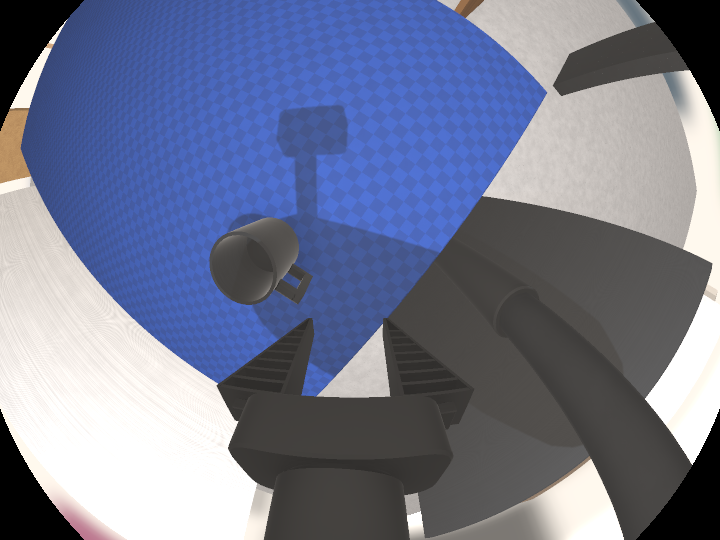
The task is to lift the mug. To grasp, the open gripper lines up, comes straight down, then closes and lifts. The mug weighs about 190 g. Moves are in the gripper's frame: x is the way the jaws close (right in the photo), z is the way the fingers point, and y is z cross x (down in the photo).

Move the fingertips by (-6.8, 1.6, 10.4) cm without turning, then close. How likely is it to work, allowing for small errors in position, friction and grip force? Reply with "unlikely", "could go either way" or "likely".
unlikely

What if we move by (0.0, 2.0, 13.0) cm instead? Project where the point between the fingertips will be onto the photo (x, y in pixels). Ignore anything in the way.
(352, 280)

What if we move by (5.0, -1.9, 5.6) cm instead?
(408, 270)

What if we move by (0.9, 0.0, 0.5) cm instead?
(360, 323)

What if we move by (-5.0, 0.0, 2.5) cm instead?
(285, 308)
